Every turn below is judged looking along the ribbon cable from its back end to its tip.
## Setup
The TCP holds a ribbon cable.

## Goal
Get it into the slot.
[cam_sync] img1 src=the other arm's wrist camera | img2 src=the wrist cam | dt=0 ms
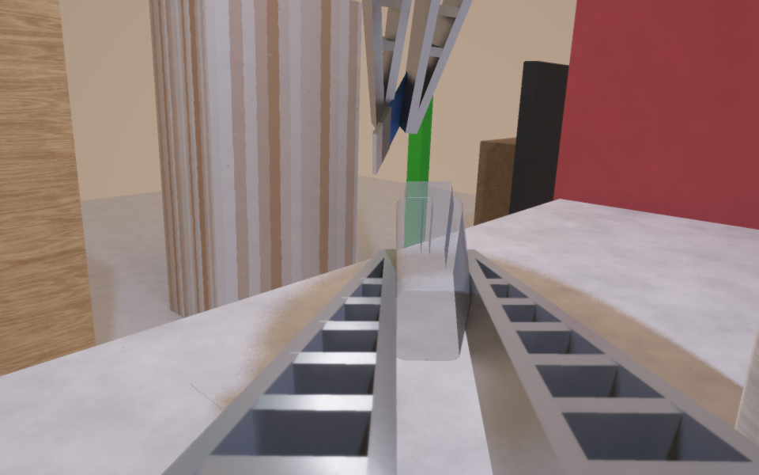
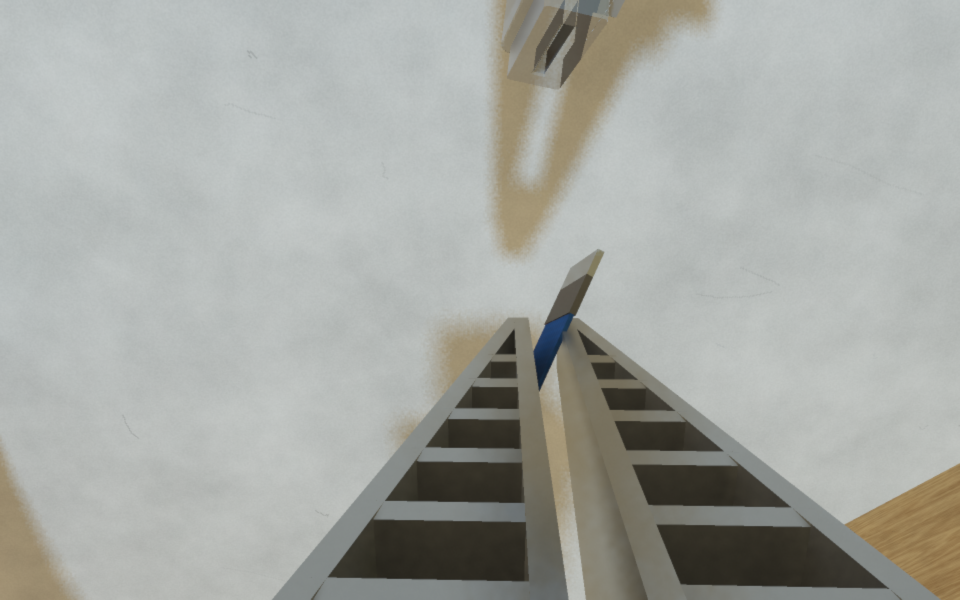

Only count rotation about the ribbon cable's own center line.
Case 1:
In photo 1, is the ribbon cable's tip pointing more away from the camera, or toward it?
toward
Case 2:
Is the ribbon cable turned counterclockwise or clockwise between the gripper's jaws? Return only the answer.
clockwise
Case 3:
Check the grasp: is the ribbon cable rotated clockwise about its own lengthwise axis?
yes
